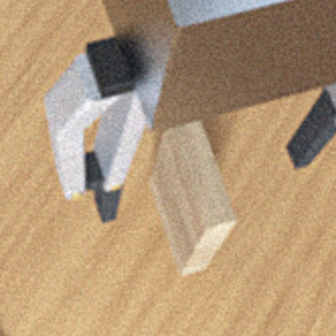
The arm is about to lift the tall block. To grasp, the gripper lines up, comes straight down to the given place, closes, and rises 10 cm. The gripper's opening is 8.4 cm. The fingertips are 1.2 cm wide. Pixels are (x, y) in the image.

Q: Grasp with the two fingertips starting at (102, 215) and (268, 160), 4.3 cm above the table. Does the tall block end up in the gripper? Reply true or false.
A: true
